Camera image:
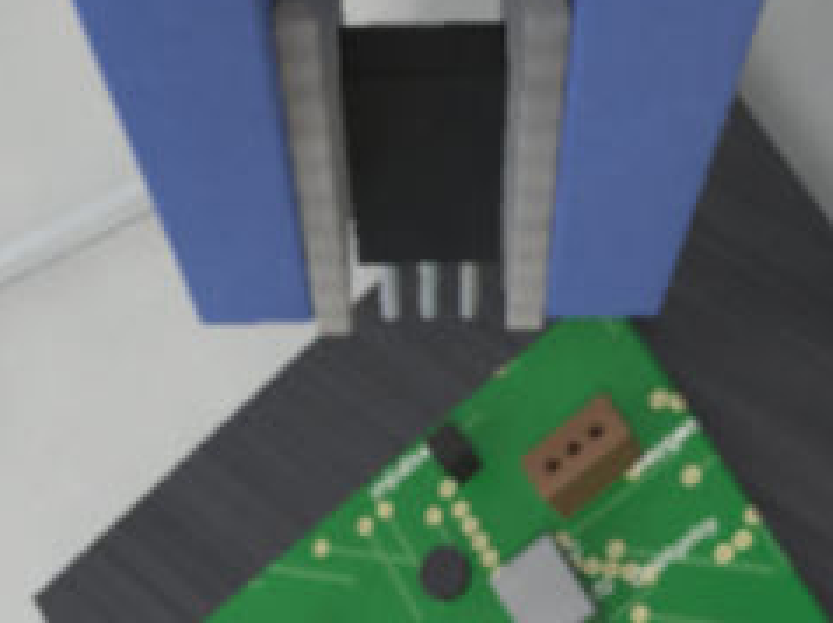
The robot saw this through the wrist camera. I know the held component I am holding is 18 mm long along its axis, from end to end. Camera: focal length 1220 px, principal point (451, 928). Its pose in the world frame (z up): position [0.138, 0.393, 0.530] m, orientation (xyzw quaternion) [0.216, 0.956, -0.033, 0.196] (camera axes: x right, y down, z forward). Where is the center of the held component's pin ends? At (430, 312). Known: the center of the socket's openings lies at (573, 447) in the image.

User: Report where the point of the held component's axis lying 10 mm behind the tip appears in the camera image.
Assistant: (426, 184)
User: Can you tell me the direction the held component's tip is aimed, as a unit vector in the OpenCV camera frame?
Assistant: [0.00, 0.25, 0.97]
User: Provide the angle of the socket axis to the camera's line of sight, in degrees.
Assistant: 26
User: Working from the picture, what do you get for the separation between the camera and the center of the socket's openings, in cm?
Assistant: 12.8 cm
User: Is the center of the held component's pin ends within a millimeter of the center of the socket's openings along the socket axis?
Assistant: no
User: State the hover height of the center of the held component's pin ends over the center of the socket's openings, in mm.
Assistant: 41
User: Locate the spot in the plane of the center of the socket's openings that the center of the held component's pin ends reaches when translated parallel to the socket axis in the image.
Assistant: (601, 500)
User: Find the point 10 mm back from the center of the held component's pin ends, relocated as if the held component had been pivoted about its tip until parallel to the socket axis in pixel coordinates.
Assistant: (359, 235)
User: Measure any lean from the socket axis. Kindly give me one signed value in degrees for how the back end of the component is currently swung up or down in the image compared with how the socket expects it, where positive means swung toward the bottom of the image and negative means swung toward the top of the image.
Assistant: -16°
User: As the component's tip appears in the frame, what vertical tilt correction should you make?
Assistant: Tip tilted up
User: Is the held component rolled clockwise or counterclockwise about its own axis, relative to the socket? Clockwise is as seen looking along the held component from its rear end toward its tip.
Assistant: clockwise
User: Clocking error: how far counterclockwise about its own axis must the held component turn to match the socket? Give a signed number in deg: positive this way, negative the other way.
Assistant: 27
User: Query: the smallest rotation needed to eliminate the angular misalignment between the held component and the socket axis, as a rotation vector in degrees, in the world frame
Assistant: [-5, 27, 0]
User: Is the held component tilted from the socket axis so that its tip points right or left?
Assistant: left
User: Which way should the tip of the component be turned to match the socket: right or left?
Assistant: Right
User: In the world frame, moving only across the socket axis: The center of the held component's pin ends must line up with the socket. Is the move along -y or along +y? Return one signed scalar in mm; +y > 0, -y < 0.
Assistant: -6
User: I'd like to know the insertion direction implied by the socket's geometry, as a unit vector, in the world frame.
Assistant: [0.00, 0.00, -1.00]
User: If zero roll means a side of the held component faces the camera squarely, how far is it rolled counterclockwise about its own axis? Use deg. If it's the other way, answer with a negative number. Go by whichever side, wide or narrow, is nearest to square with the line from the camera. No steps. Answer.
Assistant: 0
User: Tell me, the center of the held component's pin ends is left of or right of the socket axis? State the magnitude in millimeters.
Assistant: 3 mm right
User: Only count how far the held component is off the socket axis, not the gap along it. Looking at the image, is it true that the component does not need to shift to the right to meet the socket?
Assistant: Yes
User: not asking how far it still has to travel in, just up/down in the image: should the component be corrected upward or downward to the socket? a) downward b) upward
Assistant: b
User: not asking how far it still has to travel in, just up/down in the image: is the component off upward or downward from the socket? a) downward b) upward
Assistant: a
